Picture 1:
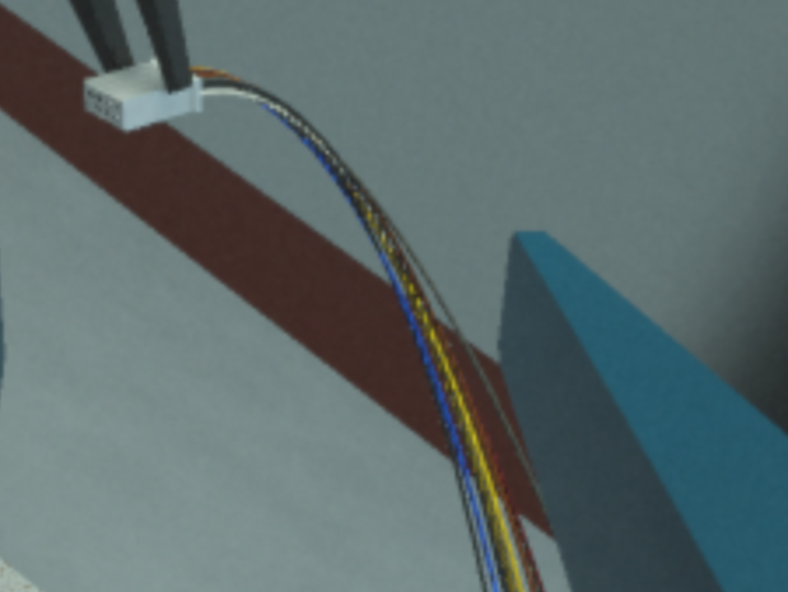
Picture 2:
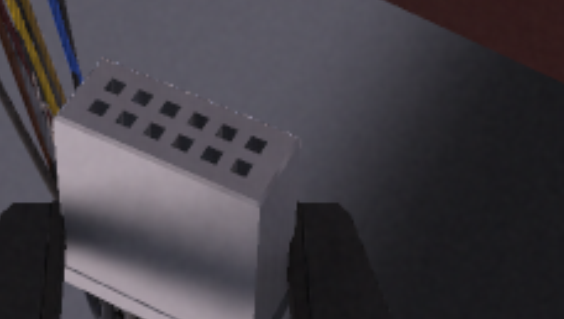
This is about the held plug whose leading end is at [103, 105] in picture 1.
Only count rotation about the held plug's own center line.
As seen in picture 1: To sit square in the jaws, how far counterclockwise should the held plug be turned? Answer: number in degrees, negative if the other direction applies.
29

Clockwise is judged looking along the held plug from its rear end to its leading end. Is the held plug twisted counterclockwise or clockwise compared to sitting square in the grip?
Counterclockwise

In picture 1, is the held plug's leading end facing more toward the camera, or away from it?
Toward

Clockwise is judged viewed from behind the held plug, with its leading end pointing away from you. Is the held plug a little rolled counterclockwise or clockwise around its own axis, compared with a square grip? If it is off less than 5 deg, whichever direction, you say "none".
Counterclockwise
